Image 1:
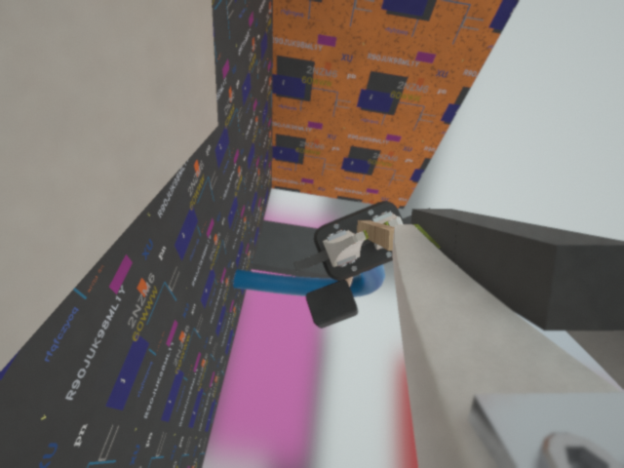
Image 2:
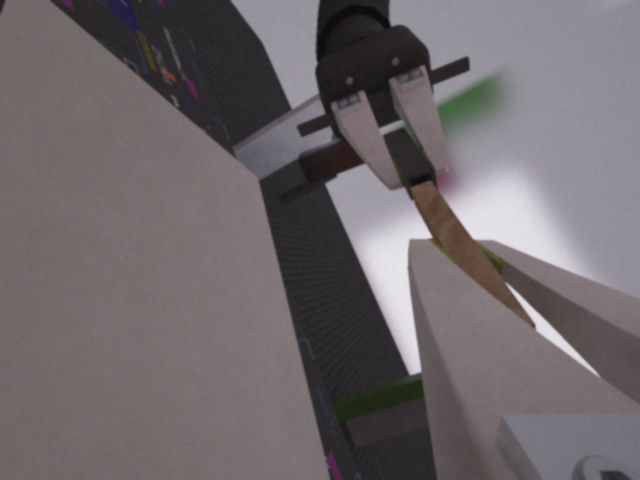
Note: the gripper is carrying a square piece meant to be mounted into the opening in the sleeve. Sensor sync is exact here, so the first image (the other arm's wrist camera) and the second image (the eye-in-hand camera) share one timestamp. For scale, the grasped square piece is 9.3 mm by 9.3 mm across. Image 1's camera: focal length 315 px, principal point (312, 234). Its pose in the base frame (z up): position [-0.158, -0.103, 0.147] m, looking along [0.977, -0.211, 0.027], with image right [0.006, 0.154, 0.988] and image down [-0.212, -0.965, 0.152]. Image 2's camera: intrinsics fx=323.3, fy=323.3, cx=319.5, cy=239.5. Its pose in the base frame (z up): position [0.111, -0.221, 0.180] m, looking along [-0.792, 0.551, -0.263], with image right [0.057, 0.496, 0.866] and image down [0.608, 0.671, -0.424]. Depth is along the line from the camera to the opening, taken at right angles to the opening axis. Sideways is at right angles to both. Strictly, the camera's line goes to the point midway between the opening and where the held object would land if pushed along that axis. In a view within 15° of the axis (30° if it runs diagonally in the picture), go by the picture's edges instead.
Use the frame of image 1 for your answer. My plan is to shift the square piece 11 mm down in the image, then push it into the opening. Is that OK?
Not yet. That move goes the wrong way. Swing the square piece's tail end 4° up in the image, pivoting on its tip. Move the square piece 11 mm up in the image. Then guide it straight in.
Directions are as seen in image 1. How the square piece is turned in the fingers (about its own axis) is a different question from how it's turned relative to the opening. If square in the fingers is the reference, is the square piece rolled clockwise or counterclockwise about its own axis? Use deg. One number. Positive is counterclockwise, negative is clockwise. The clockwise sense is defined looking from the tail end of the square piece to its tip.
23
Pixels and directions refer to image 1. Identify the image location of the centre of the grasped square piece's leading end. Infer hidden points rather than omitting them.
(399, 240)
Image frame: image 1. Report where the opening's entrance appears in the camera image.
(430, 227)
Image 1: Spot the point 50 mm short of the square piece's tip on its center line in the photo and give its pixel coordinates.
(374, 231)
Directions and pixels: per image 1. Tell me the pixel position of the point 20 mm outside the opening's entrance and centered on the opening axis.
(412, 221)
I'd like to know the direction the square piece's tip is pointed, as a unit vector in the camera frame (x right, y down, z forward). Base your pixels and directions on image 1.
[0.03, 0.10, -0.99]
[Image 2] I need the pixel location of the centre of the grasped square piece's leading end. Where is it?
(422, 193)
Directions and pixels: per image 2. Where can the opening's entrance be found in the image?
(422, 184)
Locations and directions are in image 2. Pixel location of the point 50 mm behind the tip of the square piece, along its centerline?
(461, 256)
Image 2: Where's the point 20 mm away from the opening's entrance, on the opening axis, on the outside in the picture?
(433, 202)
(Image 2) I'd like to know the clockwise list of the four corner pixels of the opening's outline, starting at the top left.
(410, 179), (430, 172), (433, 189), (414, 196)
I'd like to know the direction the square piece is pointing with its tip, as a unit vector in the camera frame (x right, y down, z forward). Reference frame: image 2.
[0.02, -0.53, 0.85]
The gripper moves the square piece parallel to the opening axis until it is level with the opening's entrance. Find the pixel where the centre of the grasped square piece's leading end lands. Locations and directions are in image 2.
(410, 171)
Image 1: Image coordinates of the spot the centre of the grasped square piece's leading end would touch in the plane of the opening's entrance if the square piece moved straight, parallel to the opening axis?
(417, 252)
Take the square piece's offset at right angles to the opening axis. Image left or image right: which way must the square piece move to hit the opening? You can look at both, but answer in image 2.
Image right
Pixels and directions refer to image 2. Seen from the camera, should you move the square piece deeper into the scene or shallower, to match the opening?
Deeper
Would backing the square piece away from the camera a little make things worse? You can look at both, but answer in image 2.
No
